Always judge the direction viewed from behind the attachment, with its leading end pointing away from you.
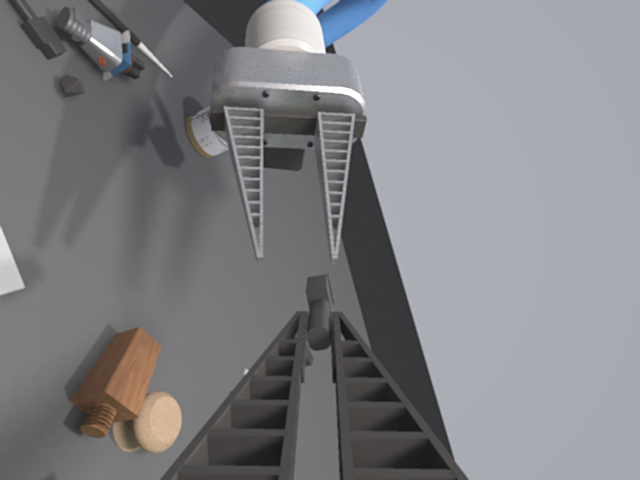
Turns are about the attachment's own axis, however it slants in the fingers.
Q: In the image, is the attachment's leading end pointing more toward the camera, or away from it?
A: Away
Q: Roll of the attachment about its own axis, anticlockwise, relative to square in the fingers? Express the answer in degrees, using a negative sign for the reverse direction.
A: 11
